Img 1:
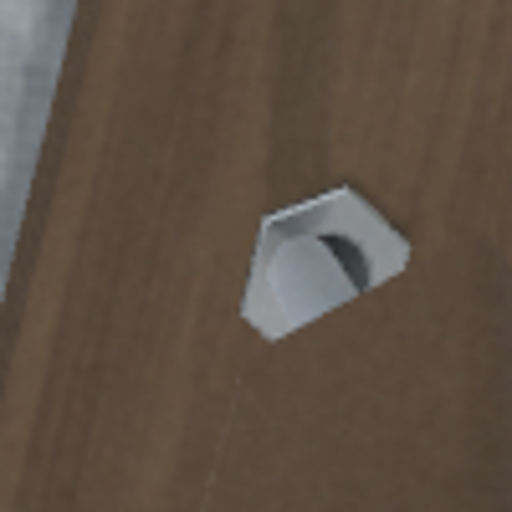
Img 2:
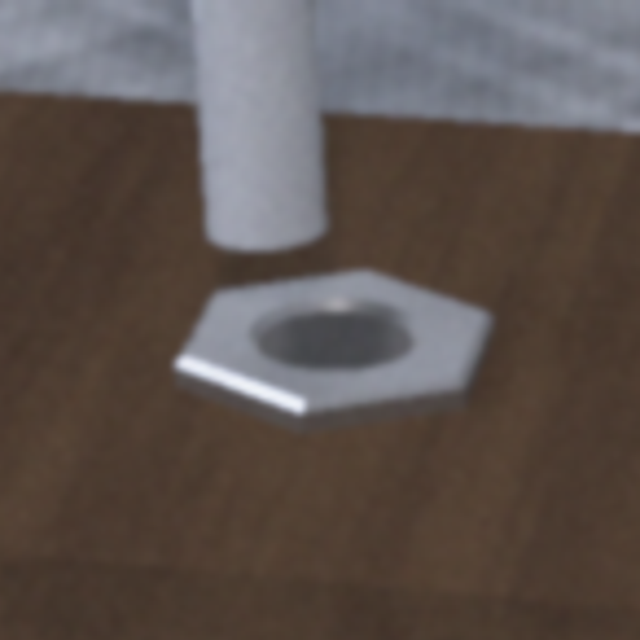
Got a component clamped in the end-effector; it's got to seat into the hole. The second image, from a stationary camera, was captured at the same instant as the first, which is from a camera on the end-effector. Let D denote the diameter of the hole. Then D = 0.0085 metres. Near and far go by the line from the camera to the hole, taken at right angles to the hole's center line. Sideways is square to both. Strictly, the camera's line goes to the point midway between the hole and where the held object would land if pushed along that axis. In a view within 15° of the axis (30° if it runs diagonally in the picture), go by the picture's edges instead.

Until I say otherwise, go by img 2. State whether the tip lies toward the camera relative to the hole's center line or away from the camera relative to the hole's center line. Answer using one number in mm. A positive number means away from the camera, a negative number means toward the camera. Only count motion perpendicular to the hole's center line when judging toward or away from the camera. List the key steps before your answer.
Img 2: tip at (266,229), hole at (335,334)
Img 1: tip at (302,271), hole at (328,281)
Let g be the gap along the axis, d the offset away from img 2's camera, and s the offset to the right in img 2
s ≈ -3.7 mm
In img 2 it looks 5.6 mm out along the axis: 0.91 g + 0.41 d = 5.6
In img 1 it looks -2.2 mm out along the axis: 0.36 g - 0.77 d + 0.52 s = -2.2
Solving: g = 4.9 mm, d = 2.7 mm
Final answer: 2.7
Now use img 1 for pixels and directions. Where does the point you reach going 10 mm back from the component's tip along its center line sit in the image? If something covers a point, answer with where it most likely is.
(317,297)
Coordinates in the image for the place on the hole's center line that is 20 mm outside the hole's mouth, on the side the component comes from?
(372,353)
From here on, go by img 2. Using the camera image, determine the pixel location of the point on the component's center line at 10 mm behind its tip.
(256,50)
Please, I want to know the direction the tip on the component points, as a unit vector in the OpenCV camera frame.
[0.07, 0.88, 0.48]
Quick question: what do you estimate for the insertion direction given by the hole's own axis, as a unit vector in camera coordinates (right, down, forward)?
[0.03, 0.84, 0.54]
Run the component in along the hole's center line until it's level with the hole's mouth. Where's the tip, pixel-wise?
(267,314)
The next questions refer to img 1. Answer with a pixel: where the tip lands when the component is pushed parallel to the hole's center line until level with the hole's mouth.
(292,255)
